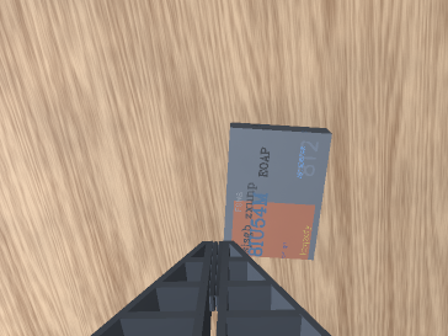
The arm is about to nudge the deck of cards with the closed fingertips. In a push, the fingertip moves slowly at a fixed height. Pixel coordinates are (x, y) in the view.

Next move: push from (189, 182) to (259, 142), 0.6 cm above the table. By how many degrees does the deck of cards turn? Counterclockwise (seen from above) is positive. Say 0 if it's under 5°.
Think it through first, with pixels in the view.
In the view, it goes mostly right.
The center of mass is at (273, 193).
The push's line passes above the center of mass.
Pushing right, above the center of mass, turns it clockwise.
Answer: -33
